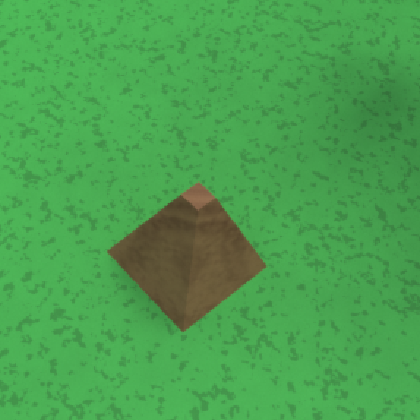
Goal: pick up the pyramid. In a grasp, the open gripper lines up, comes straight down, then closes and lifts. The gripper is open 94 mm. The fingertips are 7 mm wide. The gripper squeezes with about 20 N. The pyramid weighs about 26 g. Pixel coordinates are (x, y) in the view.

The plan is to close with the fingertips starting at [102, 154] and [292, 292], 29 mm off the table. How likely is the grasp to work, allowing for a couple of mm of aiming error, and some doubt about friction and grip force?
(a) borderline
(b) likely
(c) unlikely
b
